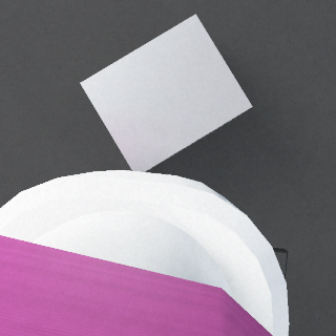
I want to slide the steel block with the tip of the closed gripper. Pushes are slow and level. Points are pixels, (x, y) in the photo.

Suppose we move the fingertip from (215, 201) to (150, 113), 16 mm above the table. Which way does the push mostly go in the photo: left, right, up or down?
up

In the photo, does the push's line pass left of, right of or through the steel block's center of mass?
Left of it

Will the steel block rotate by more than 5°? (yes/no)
yes
